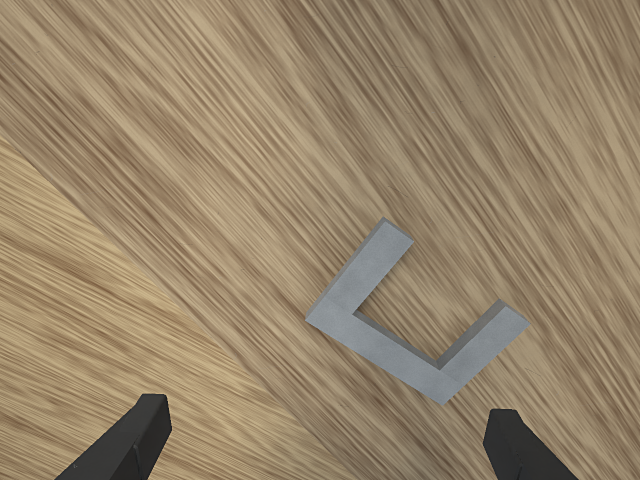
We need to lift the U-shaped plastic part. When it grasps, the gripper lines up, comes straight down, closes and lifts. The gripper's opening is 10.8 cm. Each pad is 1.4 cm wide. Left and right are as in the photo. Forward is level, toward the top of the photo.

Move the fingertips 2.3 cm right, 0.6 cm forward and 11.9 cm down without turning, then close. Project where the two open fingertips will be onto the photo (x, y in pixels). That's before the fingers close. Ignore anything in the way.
[281, 260] and [452, 265]

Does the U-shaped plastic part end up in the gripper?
Yes

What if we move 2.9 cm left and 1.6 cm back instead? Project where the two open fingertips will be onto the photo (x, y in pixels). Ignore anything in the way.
[98, 443] and [396, 457]

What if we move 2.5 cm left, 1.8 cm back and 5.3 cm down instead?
[169, 356] and [386, 365]

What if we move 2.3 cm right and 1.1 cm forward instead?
[234, 390] and [563, 404]
